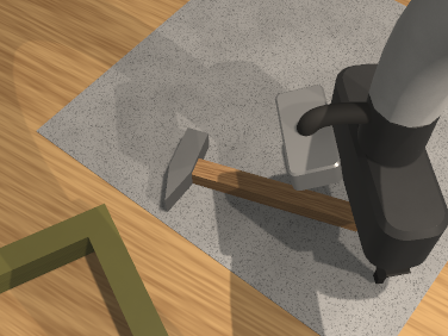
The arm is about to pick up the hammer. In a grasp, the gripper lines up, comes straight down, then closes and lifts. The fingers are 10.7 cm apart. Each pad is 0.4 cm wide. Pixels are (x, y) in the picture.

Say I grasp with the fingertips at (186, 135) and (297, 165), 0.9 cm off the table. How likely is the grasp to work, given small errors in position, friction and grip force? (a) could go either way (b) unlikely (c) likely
b
